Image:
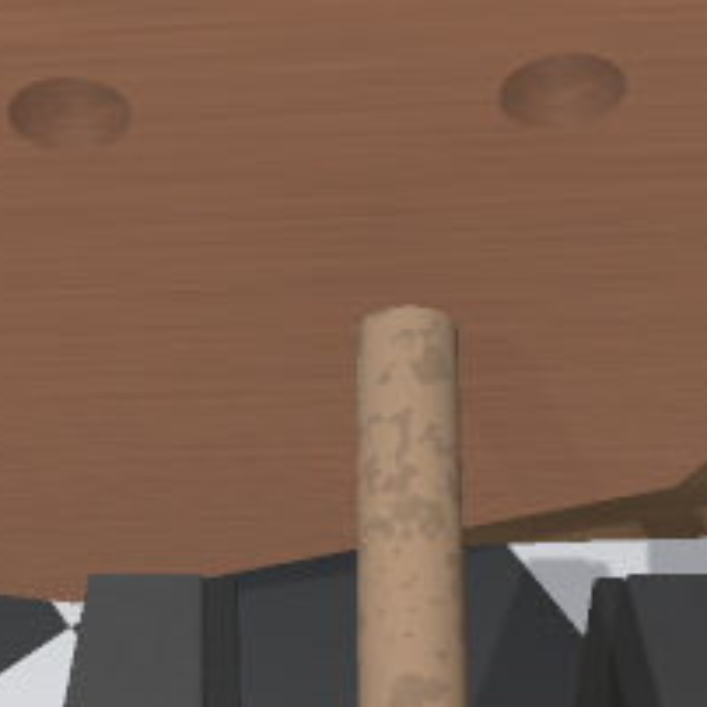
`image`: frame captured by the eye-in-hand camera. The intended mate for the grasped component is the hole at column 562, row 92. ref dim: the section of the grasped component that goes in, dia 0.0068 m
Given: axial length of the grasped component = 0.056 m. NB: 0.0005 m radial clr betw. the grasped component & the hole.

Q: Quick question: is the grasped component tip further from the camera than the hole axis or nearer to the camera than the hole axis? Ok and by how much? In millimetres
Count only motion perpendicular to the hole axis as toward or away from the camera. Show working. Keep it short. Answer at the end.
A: Tip at [406, 332], hole at [562, 92]
Gap along the axis ≈ 8.0 mm
Pushed straight in, it lands at [401, 227]
Its miss has a component of 119.2 px further from the camera
Scale that way ≈ 8.84 px/mm
Offset = 119.2 / 8.84 = 13.5 mm
So: 13.5 mm further
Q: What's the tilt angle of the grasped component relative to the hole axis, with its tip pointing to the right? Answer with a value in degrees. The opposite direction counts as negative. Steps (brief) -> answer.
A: Tip at [406, 332]
20 mm back along its center line: [411, 613]
If it were straight, that would be at [418, 613]
The difference has a component of 7.0 px to the left
At about 15.92 px/mm, that's 7.0 / 15.92 = 0.4 mm
Its rear end leans asin(0.4 / 20) = 1° that way, so its tip points to the right
So: +1
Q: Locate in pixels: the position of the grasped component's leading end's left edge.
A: [355, 335]
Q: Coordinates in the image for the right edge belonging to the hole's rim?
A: [626, 86]
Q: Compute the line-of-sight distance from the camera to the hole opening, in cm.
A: 13.1 cm
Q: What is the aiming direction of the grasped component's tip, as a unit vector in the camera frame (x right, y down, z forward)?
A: [0.02, -0.94, 0.33]
